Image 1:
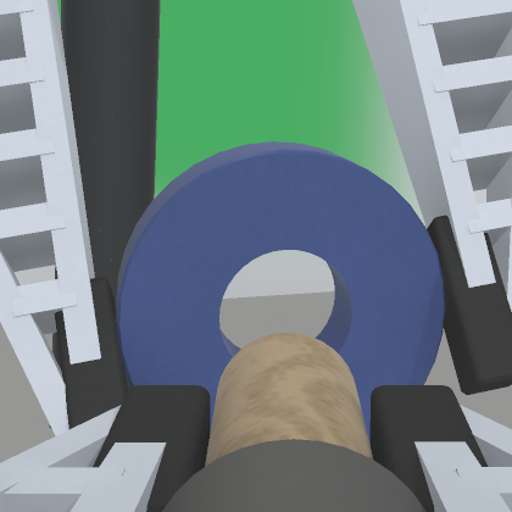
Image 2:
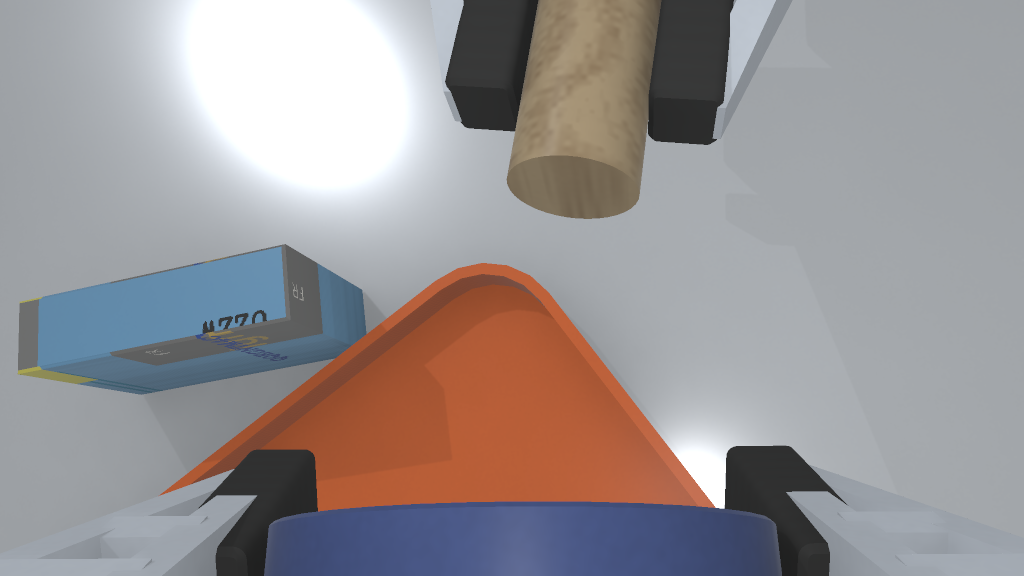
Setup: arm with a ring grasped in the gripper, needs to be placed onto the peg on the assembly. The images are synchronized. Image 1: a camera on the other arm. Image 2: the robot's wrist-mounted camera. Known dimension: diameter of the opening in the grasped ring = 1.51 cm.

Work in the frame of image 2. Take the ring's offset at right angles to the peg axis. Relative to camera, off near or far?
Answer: Far
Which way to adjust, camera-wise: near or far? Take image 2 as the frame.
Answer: Near.
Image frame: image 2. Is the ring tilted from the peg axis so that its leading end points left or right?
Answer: left
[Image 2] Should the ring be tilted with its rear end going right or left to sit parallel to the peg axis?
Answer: left
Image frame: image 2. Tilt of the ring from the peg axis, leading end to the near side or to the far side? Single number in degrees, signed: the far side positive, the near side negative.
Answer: +1
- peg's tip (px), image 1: (287, 401)
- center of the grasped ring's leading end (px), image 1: (286, 315)
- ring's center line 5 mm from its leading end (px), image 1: (279, 303)
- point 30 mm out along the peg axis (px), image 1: (283, 302)
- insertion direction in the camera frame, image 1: [0.01, 0.13, -0.99]
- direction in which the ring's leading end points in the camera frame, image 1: [0.18, 0.13, -0.98]
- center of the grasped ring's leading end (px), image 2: (520, 527)
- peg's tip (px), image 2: (572, 189)
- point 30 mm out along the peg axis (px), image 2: (520, 546)
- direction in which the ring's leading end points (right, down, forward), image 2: [0.00, -0.93, 0.36]
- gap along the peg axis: 29 mm
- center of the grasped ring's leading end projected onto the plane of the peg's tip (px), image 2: (569, 195)
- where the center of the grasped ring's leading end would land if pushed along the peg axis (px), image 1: (291, 414)
